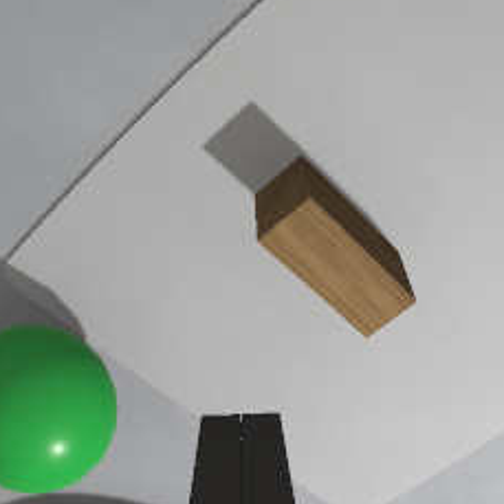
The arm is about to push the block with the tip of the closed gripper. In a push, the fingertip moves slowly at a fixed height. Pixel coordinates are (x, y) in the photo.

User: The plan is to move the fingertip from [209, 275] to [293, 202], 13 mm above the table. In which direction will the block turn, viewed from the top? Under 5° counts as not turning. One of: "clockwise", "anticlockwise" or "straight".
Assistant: clockwise
